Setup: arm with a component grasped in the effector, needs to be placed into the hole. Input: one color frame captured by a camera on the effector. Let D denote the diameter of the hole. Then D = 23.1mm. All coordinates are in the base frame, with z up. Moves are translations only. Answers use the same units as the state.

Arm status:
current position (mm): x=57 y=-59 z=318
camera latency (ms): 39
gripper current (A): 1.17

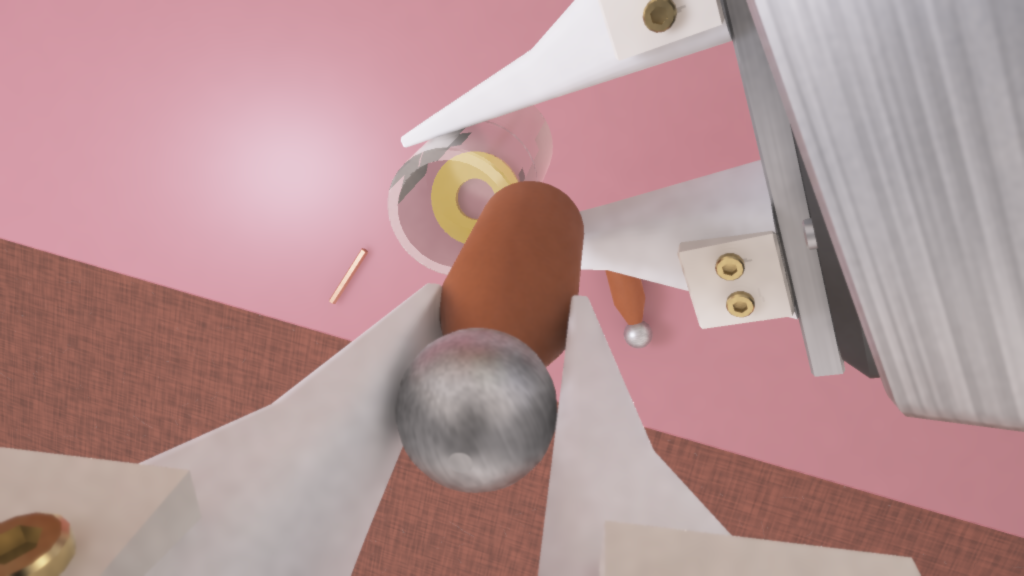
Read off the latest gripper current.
1.17 A
